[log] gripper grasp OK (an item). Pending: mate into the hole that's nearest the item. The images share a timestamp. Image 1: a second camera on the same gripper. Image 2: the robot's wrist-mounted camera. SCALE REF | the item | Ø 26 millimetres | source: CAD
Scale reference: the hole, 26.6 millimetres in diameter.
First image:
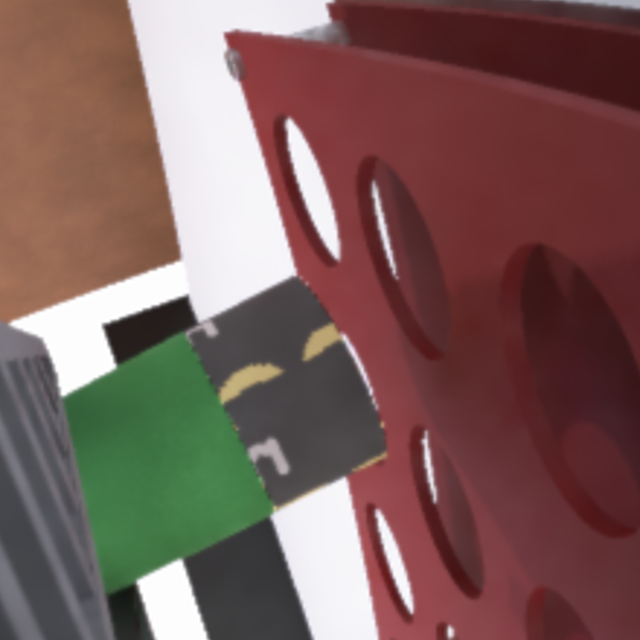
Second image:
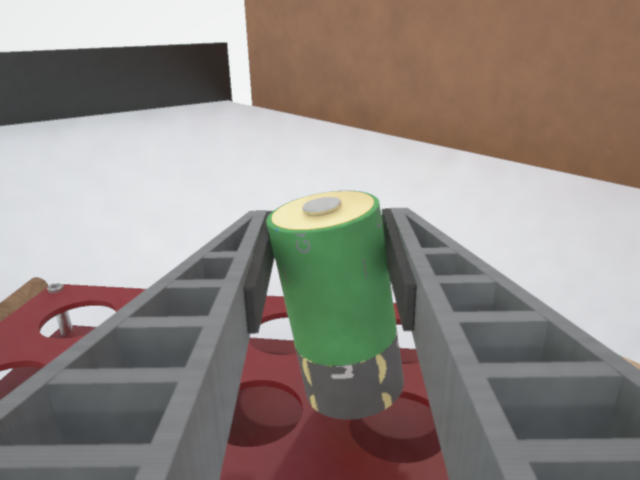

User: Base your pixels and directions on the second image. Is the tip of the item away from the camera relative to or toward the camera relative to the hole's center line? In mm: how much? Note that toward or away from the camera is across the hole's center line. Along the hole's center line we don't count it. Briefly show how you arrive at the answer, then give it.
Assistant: The second image: leading end at x=354, y=385, hole at x=398, y=423
The first image: leading end at x=340, y=364, hole at x=401, y=258
Let g be the gap along the axis, d the offset away from the second image's camera, and s the offset to the right in the second image
s ≈ -11.7 mm
In the second image it looks 8.4 mm out along the axis: 0.74 g + 0.67 d + 0.04 s = 8.4
In the first image it looks 11.8 mm out along the axis: 0.95 g + 0.28 d - 0.11 s = 11.8
Solving: g = 10.6 mm, d = 1.5 mm
Answer: Away, 1.5 mm
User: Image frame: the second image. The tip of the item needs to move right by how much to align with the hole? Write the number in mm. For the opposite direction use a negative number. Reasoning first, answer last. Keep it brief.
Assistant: Leading end at x=354, y=385, hole at x=398, y=423
Gap along the axis ≈ 10.6 mm
Pushed straight in, it lands at x=354, y=416
Its miss has a component of 43.8 px left
Scale that way ≈ 3.74 px/mm
Offset = 43.8 / 3.74 = 11.7 mm
Answer: +11.7
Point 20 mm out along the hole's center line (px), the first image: x=252, y=308
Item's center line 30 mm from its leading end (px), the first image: x=135, y=470
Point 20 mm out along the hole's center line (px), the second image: x=401, y=361
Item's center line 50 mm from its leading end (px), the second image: x=322, y=208
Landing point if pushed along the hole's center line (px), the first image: x=414, y=339
